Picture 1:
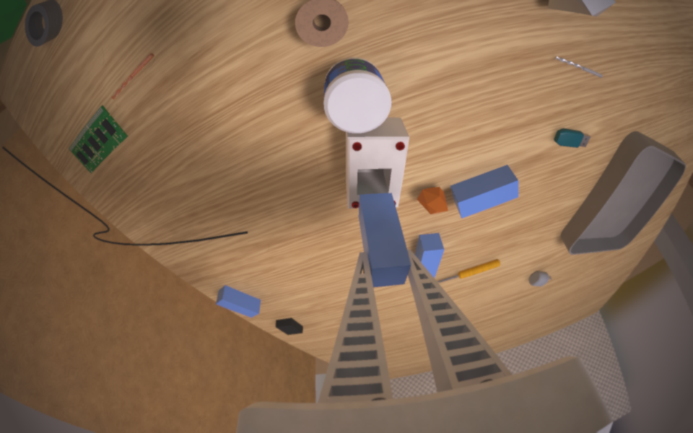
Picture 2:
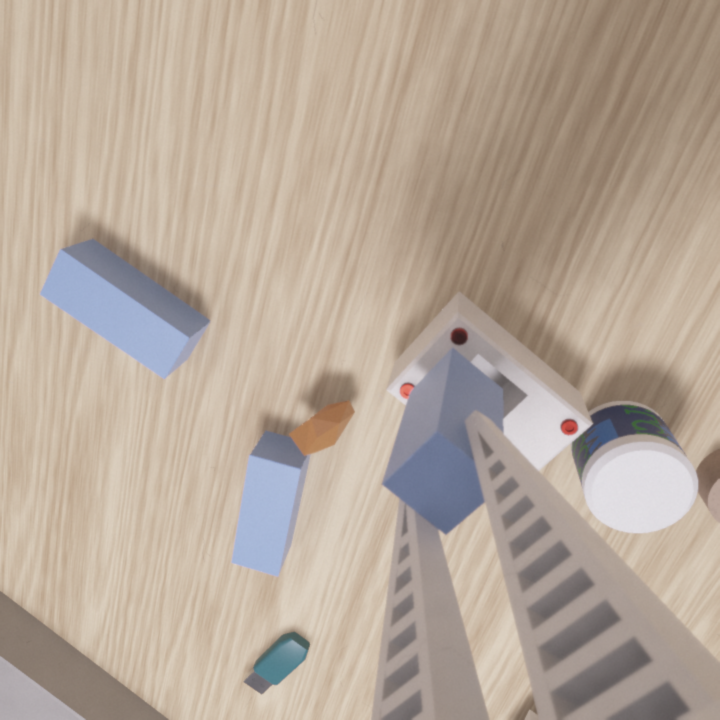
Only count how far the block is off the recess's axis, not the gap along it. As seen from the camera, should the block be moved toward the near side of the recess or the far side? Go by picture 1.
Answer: near

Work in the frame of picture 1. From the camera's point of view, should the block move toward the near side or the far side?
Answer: Toward the near side.

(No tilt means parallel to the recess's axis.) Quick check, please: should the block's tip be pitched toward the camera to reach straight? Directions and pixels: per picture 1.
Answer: No

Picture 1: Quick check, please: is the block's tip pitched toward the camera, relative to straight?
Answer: Yes

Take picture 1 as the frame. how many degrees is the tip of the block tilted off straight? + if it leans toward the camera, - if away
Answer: +2°

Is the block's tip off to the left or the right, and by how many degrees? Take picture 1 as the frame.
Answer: The left, 2°

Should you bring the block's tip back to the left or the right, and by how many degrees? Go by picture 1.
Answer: The right, 2°

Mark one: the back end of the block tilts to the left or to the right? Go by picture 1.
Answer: right

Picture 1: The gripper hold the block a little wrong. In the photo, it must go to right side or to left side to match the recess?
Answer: Right side
